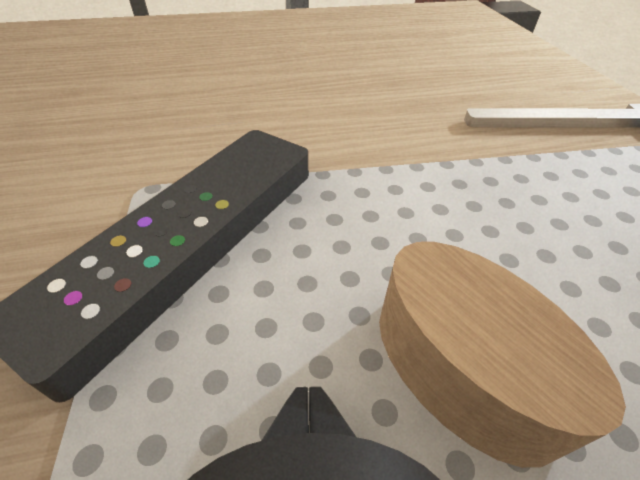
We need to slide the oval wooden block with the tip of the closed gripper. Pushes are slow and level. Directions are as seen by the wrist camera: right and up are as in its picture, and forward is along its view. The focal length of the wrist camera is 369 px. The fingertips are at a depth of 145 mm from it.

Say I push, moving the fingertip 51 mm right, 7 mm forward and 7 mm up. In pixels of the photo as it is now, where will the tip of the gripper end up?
(433, 369)

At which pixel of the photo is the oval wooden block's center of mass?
(475, 346)

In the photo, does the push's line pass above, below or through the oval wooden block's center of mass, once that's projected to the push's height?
Through it

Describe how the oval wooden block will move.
It slides along with almost no turn.

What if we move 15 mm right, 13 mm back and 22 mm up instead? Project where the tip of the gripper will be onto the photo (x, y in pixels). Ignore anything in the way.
(349, 347)
